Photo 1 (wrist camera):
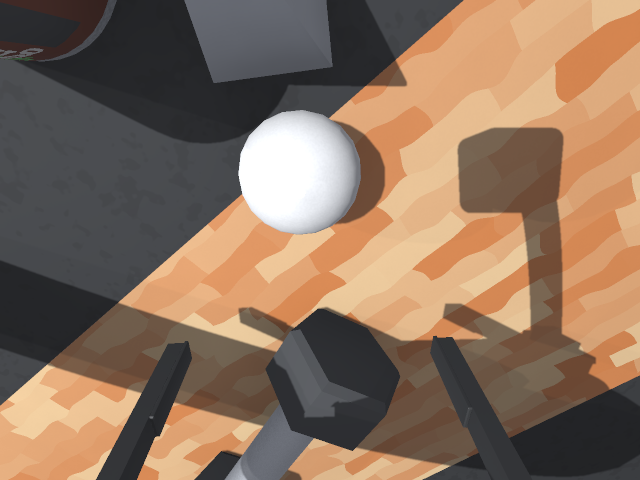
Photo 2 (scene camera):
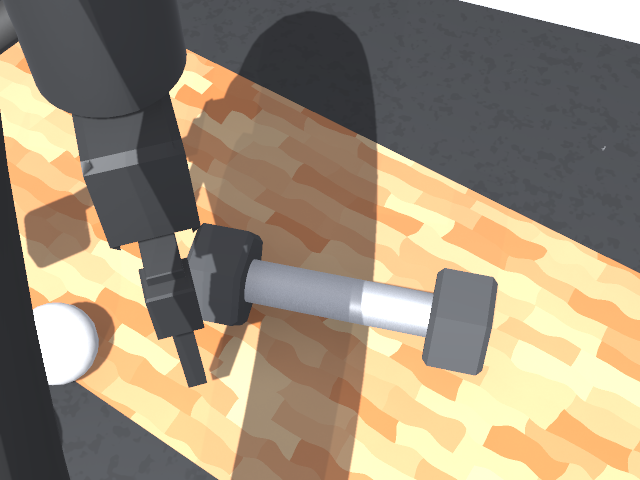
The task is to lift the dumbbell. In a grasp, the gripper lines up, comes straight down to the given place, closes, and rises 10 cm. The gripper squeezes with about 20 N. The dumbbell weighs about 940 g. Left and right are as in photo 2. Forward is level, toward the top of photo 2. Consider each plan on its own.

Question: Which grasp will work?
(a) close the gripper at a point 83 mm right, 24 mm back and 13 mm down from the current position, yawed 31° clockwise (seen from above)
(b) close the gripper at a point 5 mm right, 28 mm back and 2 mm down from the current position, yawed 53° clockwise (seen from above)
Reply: (a)

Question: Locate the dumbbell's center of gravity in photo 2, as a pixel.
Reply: [338, 297]
